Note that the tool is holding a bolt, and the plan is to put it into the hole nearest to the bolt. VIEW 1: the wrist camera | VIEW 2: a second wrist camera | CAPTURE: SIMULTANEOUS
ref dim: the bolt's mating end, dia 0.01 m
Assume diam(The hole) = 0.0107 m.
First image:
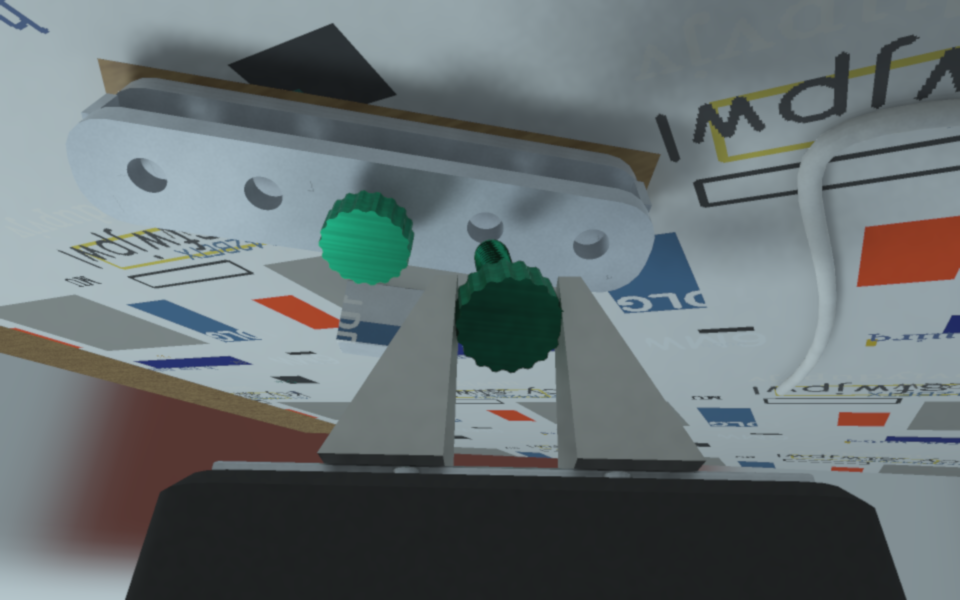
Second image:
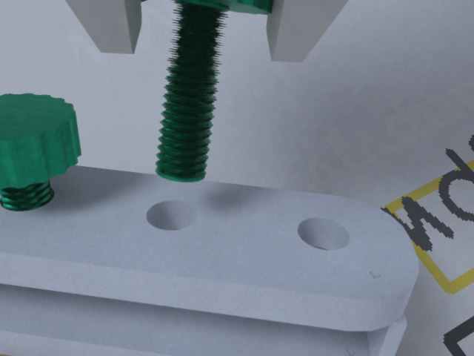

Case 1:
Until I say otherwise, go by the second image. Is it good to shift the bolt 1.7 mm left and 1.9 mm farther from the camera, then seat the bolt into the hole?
No. Tilt the bolt's tail end 7° left and 12° closer to the camera, pivoting on its tip. Then make that move, and push it straight in.
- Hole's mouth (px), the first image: [485, 228]
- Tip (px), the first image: [491, 255]
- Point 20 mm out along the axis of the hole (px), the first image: [483, 269]
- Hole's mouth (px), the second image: [172, 214]
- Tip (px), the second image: [180, 174]
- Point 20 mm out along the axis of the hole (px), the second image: [170, 126]
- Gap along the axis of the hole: 10.9 mm
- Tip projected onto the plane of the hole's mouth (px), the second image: [180, 219]
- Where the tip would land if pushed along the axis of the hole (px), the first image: [491, 233]

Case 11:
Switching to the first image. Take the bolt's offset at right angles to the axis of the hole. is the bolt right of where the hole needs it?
yes

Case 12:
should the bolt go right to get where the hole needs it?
no
